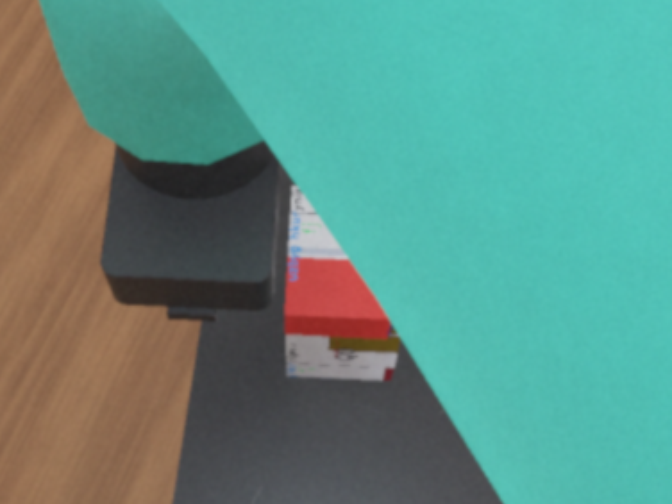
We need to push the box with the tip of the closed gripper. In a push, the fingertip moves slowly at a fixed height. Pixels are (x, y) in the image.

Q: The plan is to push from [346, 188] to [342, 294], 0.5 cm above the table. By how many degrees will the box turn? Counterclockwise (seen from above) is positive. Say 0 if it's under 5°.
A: 0
